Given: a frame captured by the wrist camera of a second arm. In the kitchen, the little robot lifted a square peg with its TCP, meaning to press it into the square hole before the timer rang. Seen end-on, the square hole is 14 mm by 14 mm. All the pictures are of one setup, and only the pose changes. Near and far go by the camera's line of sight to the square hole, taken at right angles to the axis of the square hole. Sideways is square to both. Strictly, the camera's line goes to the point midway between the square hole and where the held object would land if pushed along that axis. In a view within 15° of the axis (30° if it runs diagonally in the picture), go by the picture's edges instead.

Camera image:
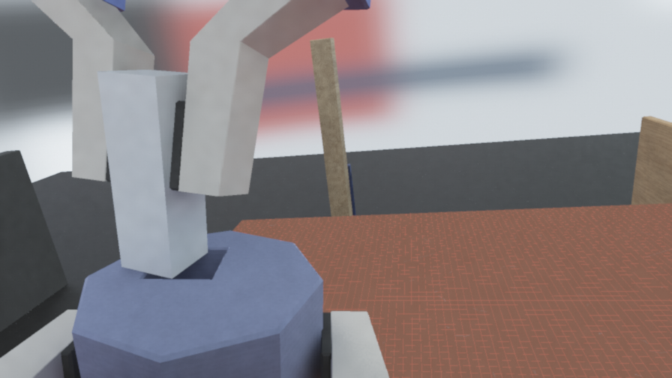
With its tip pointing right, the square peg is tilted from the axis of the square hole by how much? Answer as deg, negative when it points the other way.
-1
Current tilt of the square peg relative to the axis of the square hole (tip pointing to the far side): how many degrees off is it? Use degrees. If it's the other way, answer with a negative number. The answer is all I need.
1
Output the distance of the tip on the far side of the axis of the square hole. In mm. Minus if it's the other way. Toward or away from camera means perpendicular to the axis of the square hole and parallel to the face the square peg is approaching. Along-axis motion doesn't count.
2
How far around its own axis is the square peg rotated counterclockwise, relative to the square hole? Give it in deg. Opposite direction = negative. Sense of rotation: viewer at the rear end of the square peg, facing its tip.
-19
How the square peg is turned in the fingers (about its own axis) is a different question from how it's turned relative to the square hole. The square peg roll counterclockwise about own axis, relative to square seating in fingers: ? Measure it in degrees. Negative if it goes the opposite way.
0
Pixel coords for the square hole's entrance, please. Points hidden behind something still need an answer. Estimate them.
[187, 261]

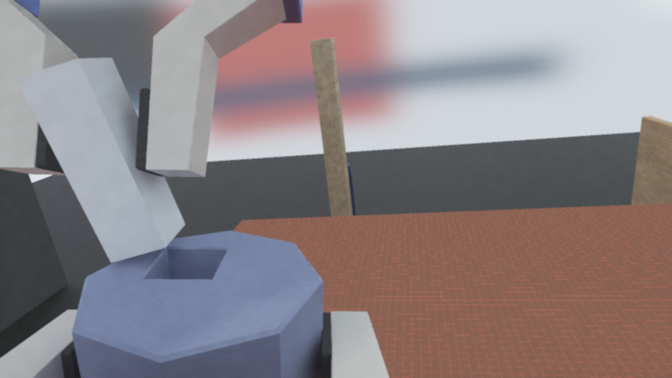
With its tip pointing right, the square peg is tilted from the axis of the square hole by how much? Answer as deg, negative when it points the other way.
16
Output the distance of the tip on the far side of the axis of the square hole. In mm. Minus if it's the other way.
7
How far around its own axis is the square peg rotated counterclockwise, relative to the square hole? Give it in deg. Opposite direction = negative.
-1
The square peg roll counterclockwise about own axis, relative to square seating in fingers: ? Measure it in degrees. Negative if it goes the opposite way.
0
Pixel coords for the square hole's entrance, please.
[187, 261]
